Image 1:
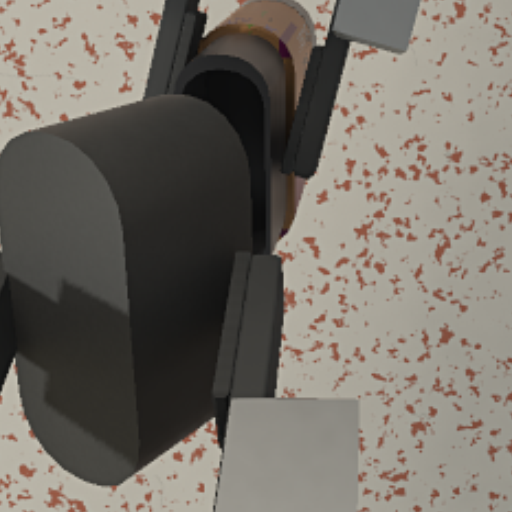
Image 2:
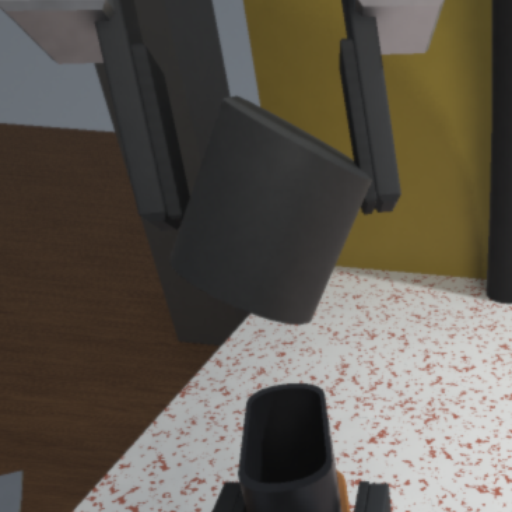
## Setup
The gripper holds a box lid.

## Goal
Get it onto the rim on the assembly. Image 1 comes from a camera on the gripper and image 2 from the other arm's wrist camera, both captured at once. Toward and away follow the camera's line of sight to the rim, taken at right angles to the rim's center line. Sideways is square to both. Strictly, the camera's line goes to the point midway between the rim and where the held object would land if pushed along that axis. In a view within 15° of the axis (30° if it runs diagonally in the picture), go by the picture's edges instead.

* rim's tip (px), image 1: (224,176)
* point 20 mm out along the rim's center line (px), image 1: (202,213)
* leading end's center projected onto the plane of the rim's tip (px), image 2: (280,424)
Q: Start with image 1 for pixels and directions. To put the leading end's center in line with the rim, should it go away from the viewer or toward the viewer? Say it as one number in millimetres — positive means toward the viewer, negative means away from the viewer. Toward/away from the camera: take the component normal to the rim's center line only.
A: 1.7
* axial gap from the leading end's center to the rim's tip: 31.9 mm
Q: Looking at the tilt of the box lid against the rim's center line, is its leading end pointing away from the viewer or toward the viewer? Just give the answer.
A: toward
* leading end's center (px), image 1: (194,256)
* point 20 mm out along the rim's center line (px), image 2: (267,336)
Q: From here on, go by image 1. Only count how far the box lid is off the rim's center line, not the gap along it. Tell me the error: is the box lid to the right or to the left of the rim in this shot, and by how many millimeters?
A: To the right, 2.3 millimeters
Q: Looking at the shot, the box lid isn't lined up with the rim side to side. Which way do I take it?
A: Left
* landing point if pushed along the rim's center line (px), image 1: (231,190)
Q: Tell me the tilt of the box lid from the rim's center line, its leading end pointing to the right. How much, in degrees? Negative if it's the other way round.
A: 25
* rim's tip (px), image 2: (286,429)
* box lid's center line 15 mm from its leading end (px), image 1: (120,292)
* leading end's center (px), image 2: (248,268)
